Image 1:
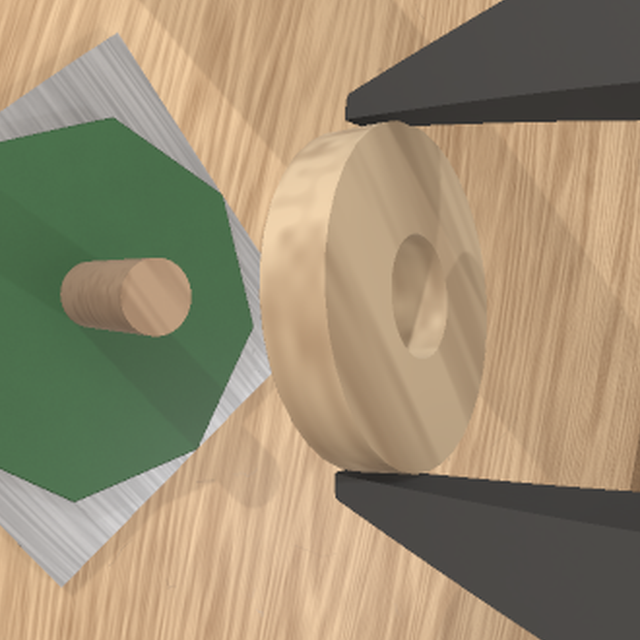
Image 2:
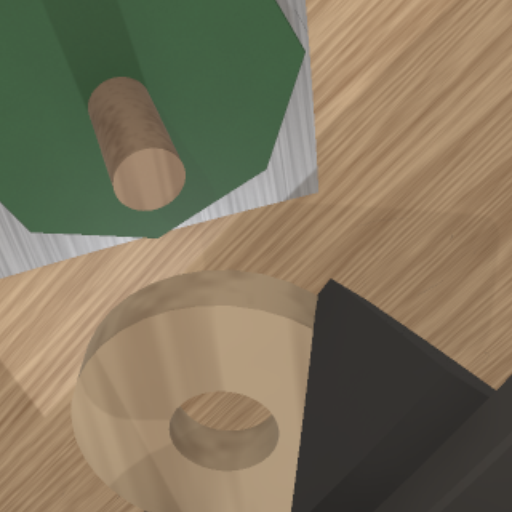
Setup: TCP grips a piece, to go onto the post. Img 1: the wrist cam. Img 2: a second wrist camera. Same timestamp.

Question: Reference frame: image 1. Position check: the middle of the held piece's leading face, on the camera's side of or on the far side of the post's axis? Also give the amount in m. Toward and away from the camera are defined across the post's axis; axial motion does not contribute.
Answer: 0.000 m
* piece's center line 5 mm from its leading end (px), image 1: (394, 298)
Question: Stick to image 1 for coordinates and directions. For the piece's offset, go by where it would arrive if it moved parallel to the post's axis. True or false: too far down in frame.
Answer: False
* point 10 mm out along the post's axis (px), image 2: (159, 206)
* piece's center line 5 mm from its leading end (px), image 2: (225, 415)
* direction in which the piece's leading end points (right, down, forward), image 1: [-0.84, 0.05, 0.54]
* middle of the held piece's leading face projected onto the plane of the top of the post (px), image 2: (146, 181)
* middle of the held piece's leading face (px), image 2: (227, 393)
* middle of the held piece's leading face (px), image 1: (361, 300)
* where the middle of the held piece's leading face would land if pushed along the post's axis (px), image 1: (158, 293)
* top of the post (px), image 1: (156, 296)
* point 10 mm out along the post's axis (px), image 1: (179, 297)
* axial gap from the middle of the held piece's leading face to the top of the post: 0.062 m
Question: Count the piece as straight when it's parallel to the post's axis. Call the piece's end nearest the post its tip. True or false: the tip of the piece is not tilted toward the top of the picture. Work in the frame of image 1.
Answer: True
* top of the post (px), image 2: (149, 180)
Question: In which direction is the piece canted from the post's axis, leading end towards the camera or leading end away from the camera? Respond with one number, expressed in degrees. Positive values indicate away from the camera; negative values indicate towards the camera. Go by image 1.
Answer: -20
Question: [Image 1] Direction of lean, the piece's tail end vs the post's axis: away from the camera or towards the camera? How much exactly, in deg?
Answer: away, 20°
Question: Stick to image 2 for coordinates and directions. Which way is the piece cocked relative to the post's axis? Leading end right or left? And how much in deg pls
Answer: right, 17°
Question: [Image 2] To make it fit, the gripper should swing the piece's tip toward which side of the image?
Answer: Left
